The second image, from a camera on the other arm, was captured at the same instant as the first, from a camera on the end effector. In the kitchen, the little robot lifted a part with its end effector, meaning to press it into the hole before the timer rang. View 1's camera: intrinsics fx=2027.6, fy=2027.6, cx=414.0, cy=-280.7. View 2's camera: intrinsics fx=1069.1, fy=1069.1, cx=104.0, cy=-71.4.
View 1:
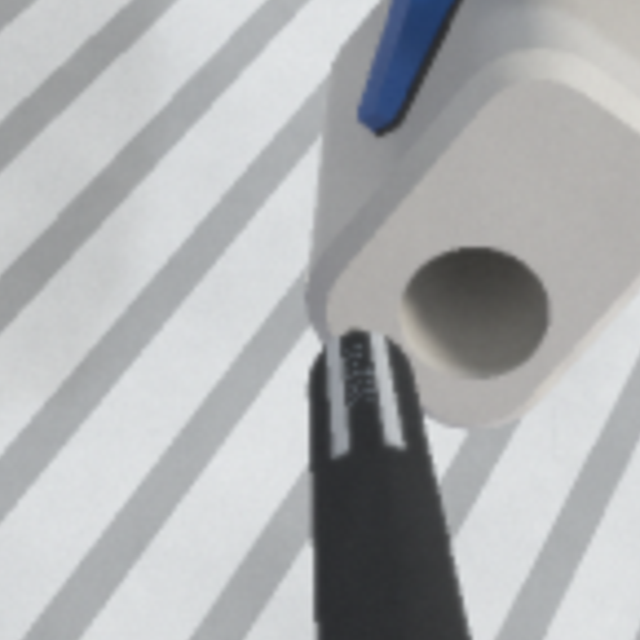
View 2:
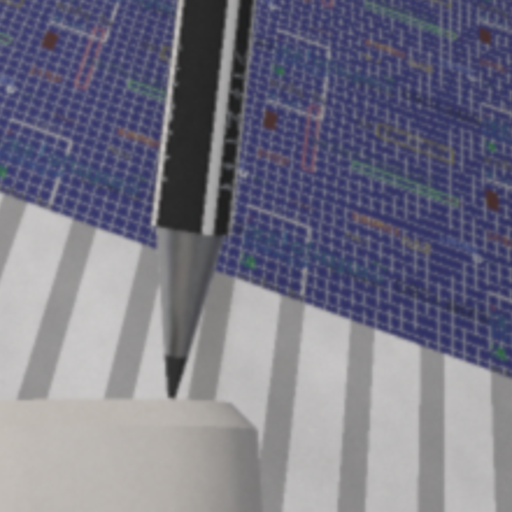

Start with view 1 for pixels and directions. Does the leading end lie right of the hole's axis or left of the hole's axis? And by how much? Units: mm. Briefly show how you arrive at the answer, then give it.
Leading end at (354, 331), hole at (474, 313)
Gap along the axis ≈ 2.4 mm
Pushed straight in, it lands at (355, 316)
Its miss has a component of 119.2 px left
Scale that way ≈ 10.56 px/mm
Offset = 119.2 / 10.56 = 11.3 mm
Answer: Left, 11.3 mm
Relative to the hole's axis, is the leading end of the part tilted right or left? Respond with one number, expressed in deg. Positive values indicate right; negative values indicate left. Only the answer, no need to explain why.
-4
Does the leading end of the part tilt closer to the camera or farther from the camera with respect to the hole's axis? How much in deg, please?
Farther, 18°
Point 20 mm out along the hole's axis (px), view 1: (480, 442)
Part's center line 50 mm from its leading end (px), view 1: (377, 518)
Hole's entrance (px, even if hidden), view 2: (90, 418)
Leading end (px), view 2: (171, 397)
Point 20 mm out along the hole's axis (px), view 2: (90, 218)
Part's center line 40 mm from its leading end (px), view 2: (213, 32)
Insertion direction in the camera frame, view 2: [0.00, 0.88, -0.47]
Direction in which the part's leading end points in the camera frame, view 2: [-0.13, 0.97, -0.19]
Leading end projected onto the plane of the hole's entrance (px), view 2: (172, 422)
